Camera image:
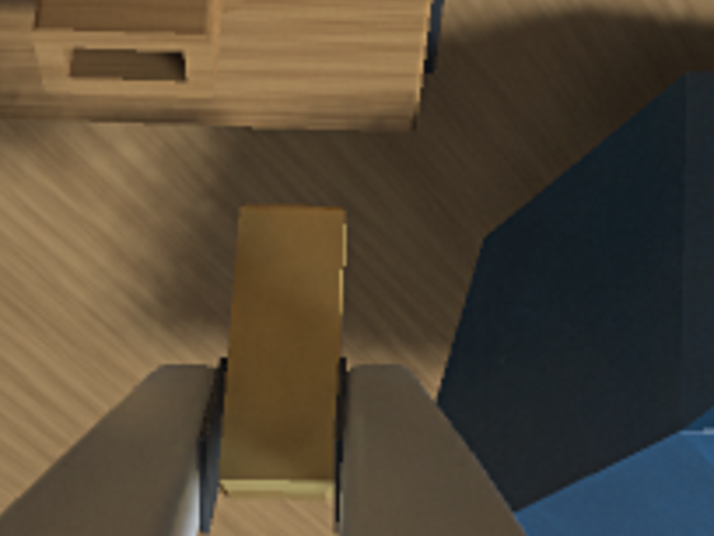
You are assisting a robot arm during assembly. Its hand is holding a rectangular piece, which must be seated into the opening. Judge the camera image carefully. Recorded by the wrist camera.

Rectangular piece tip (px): (293, 211)
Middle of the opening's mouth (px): (125, 64)
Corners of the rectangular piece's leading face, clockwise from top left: (248, 204), (337, 206), (338, 218), (250, 216)
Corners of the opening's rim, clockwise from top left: (62, 47), (184, 51), (186, 81), (68, 77)
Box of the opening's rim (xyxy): [62, 47, 186, 81]
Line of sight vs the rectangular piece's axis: 63°
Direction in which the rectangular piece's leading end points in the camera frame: [0.02, -0.86, 0.51]
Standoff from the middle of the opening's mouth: 2 mm
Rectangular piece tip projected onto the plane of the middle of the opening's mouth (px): (294, 195)
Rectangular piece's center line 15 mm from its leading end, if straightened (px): (287, 353)
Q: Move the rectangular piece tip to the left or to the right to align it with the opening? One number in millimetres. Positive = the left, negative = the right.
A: 16
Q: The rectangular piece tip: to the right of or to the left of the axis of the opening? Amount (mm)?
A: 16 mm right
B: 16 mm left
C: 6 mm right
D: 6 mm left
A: A
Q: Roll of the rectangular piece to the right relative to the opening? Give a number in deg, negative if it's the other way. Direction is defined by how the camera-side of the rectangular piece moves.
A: -3
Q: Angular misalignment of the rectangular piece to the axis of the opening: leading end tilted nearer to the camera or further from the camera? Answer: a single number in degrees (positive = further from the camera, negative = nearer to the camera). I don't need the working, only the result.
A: -5
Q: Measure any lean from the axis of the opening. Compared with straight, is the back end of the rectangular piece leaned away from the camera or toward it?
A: Away from the camera
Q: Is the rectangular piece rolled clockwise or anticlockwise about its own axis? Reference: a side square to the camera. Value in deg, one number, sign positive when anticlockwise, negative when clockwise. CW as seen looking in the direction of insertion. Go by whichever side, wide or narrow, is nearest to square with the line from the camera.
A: 4
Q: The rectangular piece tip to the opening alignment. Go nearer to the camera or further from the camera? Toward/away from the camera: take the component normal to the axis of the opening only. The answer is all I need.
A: Nearer
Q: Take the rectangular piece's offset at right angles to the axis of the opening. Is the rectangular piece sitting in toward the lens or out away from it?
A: out
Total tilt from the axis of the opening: 5°
